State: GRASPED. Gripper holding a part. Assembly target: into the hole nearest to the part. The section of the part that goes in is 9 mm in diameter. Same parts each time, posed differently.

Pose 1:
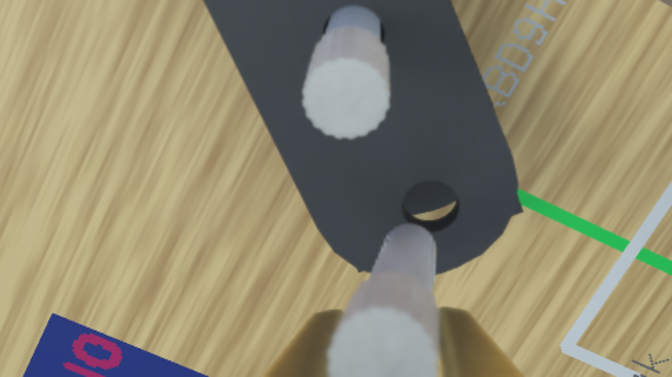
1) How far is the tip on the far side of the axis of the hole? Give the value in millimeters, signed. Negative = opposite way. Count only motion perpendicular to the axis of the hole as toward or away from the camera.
+3.3
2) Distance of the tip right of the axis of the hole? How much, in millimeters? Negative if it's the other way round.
-4.2

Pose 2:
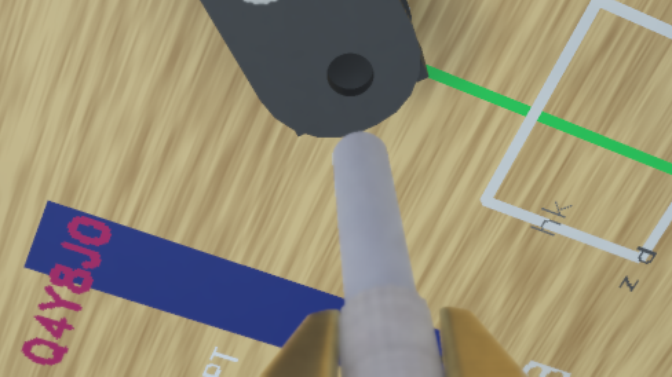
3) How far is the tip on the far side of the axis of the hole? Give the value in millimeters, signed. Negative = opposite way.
-3.5
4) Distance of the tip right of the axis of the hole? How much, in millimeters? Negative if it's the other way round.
+1.4

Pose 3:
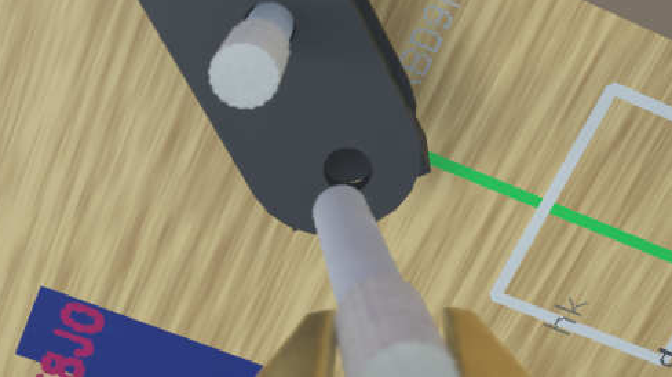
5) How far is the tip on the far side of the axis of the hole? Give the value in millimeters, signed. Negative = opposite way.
-7.5
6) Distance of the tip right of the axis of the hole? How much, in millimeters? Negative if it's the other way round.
-0.8

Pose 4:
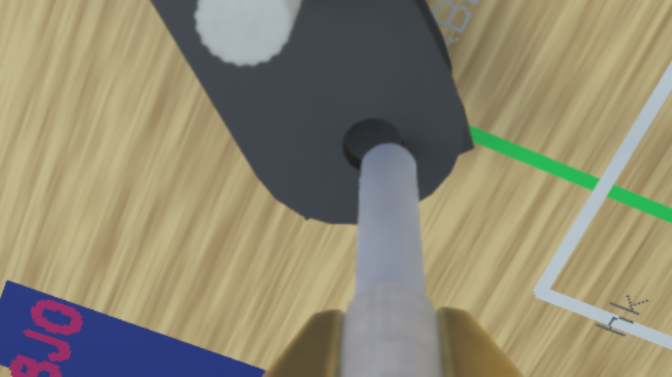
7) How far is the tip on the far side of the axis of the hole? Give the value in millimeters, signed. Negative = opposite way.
+2.4
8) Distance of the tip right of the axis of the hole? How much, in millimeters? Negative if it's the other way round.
+2.6

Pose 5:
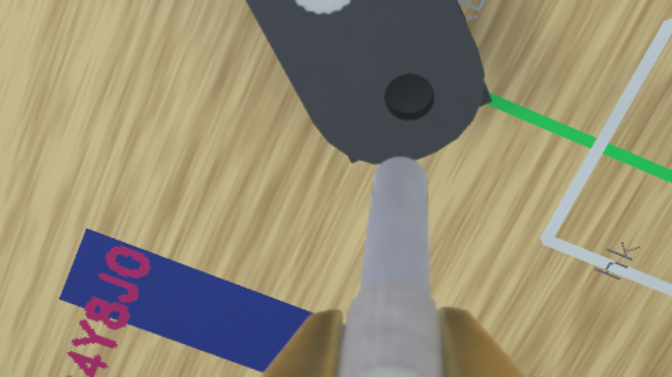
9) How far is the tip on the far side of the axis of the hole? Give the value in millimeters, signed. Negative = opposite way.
+2.6
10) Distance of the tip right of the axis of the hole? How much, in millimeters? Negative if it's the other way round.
-2.7

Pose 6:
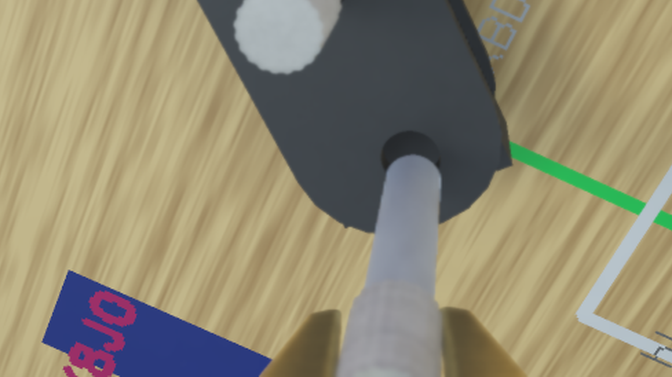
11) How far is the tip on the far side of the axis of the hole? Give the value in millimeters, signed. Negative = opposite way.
+1.6
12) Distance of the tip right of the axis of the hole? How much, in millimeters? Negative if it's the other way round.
+0.9

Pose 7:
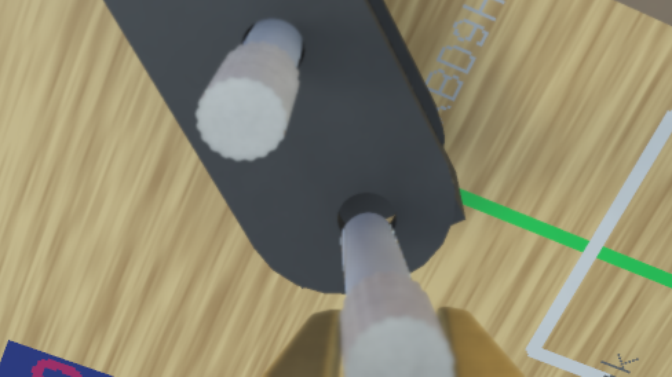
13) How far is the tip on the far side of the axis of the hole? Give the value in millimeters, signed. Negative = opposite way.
+1.4
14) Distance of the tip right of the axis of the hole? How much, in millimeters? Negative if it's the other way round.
+0.2

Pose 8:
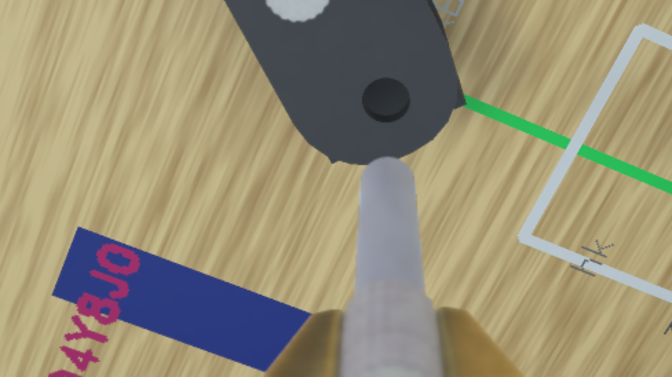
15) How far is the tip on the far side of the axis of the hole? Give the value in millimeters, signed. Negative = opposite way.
0.0
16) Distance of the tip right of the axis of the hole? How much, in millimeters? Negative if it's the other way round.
0.0
